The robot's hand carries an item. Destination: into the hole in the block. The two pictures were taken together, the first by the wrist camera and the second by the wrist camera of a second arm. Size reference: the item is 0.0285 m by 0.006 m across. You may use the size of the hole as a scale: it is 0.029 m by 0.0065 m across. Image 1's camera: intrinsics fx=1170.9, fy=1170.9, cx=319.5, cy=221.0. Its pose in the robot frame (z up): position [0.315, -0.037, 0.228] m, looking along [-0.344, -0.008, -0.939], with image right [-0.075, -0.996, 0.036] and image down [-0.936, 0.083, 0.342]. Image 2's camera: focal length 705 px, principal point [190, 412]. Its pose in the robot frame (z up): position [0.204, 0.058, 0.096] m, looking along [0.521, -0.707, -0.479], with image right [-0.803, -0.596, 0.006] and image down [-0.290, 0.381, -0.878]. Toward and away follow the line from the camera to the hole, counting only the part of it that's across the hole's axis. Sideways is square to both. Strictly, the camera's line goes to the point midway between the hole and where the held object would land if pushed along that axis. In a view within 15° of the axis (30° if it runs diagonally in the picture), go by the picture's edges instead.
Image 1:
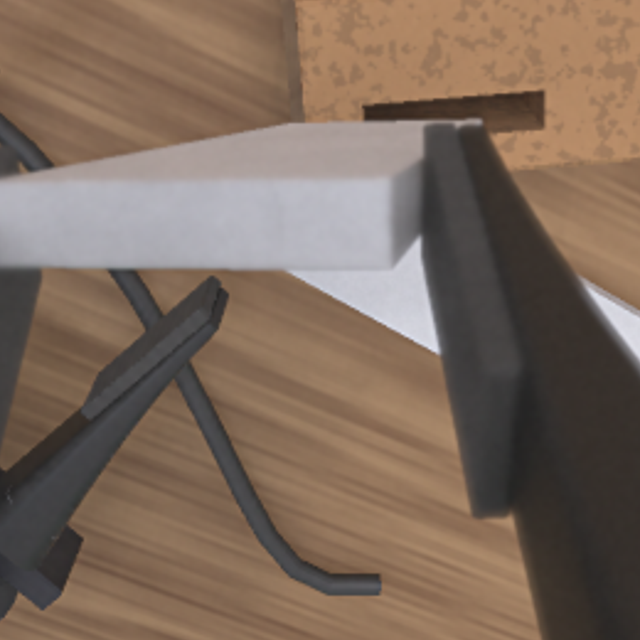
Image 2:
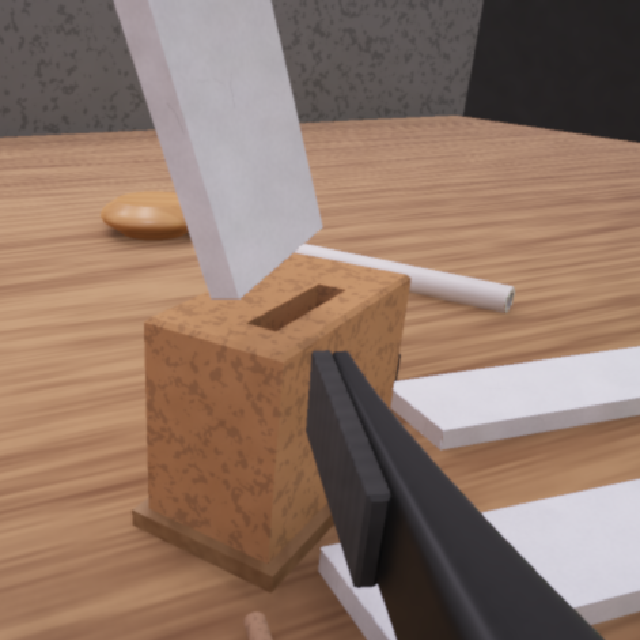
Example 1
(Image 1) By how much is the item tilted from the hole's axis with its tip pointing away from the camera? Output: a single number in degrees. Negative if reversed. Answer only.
+17.1
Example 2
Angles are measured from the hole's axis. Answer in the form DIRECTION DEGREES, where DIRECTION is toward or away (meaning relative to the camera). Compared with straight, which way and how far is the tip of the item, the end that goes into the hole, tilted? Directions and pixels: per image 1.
away 17.1
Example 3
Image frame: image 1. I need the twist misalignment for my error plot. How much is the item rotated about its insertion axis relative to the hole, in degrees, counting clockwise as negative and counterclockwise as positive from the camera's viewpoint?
-1.8°
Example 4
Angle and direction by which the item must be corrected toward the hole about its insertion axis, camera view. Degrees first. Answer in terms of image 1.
1.8° counterclockwise
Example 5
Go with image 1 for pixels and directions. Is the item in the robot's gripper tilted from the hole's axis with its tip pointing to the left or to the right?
Right
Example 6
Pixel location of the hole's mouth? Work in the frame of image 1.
[454, 117]
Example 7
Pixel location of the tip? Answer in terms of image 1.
[385, 141]
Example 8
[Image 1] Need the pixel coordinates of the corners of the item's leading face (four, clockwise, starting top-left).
[291, 123], [481, 119], [481, 160], [292, 162]
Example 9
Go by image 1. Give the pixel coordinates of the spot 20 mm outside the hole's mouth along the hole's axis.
[474, 153]
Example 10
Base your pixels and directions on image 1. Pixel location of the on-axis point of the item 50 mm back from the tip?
[320, 168]
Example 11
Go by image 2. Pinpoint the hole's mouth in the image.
[299, 305]
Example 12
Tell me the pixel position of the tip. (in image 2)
[269, 262]
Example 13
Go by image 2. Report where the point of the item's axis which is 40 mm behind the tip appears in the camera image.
[202, 16]
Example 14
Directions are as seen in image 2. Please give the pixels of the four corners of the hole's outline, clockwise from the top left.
[245, 323], [318, 283], [346, 289], [276, 331]
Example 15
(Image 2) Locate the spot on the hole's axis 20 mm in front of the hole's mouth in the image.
[308, 201]
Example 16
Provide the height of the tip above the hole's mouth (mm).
11.5 mm
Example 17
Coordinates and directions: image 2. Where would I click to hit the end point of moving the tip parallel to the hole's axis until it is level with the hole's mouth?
[266, 323]
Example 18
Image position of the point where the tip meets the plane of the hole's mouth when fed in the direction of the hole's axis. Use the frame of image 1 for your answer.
[379, 121]
